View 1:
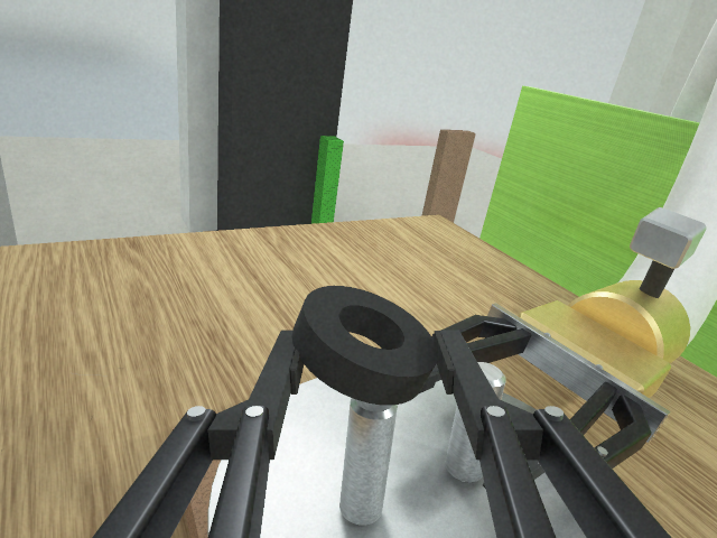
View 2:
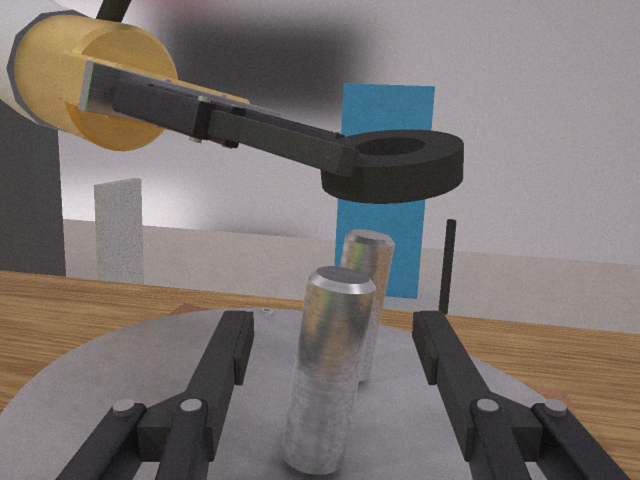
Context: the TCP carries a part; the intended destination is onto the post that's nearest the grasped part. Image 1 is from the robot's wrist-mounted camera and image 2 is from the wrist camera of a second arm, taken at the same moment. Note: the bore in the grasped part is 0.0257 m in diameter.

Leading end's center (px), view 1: [358, 353]
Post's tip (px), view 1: [374, 399]
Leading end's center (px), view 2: [391, 179]
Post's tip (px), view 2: [370, 234]
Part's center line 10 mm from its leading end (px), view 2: [390, 153]
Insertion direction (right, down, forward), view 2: [-0.15, 0.96, 0.23]
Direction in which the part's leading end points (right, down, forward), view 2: [0.09, 0.91, 0.40]
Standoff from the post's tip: 20 mm
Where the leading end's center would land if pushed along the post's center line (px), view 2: [381, 232]
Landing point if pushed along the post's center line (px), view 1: [354, 399]
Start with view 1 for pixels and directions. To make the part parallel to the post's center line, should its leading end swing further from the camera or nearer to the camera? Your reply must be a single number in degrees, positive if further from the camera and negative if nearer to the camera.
-3
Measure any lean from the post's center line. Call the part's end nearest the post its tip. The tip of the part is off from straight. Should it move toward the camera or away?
toward
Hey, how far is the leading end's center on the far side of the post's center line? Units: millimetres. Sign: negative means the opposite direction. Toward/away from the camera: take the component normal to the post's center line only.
-1
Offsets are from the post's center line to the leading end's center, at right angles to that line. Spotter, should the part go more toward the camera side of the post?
No
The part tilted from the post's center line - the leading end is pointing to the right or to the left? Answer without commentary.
Left
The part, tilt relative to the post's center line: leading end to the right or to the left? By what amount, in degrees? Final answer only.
17 degrees left
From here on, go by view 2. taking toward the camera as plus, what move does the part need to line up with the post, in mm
+7 mm
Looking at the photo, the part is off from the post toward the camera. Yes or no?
No
